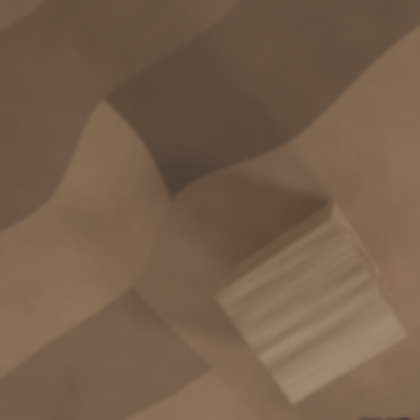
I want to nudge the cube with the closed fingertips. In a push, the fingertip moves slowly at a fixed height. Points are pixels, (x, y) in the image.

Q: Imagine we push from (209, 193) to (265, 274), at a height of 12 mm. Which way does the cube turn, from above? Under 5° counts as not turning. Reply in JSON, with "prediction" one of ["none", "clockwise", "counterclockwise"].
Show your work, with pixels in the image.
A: In the image, it goes mostly down.
The center of mass is at (314, 297). Projected to the push's height, it's at (316, 288).
The push's line passes left of the center of mass.
Pushing down, left of the center of mass, turns it counterclockwise.
Answer: {"prediction": "counterclockwise"}
